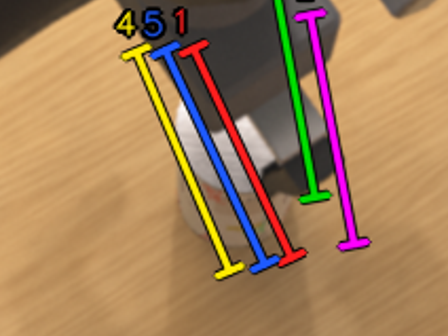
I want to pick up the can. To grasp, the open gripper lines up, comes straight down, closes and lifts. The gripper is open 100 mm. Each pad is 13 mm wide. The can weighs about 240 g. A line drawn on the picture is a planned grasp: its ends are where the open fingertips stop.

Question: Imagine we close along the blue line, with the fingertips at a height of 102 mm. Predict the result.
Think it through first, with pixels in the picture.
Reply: Open fingertips: (165, 50) and (264, 264)
Way in: clear.
The fingers overlap it by 32 mm from their tips.
Width at the pads: 51 mm
Once gripped, the pads press on it about 15° from head-on.
Weight: about 240 g
Center of mass: (237, 162), 12 mm horizontally from the middle of where it's gripped
The pads can hold that.
Answer: It's held firmly, and lifts cleanly.
